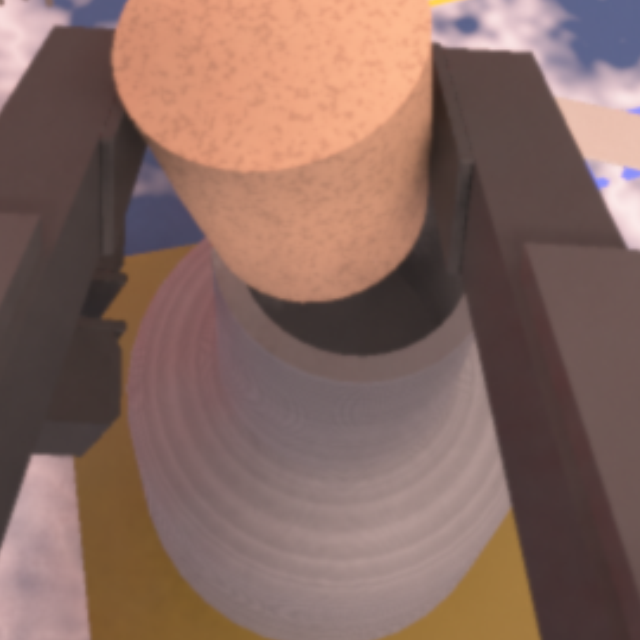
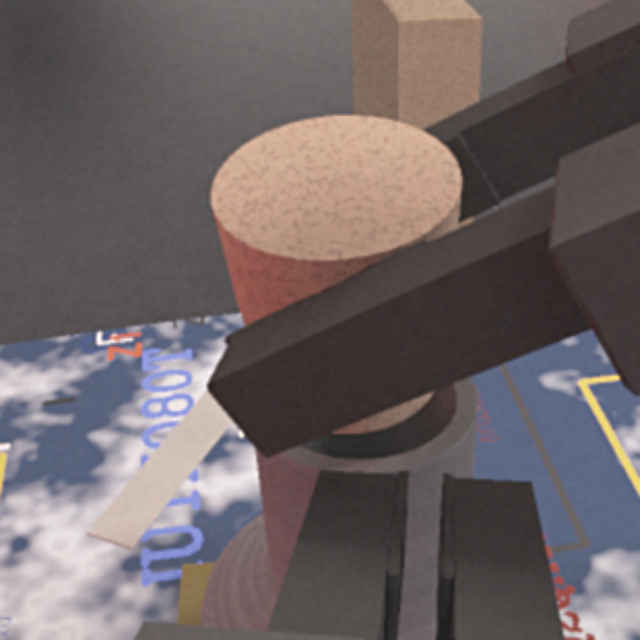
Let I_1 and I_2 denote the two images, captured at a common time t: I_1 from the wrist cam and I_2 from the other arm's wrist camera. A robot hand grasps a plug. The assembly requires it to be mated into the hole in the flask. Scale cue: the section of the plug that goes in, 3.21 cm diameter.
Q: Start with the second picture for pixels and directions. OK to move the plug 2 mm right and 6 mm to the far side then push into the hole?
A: No. Tilt the plug's back end 2 deg right and 10 deg to the far side, pivoting on its leading end. Then make that move, and push it straight in.
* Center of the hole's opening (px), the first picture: [354, 241]
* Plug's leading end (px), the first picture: [315, 196]
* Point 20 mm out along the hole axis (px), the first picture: [366, 167]
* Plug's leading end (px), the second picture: [351, 365]
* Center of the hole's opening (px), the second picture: [363, 398]
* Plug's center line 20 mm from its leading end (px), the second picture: [343, 270]
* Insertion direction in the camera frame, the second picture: [-0.01, 0.76, 0.65]
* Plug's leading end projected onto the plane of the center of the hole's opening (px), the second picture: [353, 419]
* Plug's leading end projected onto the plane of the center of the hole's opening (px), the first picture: [311, 236]
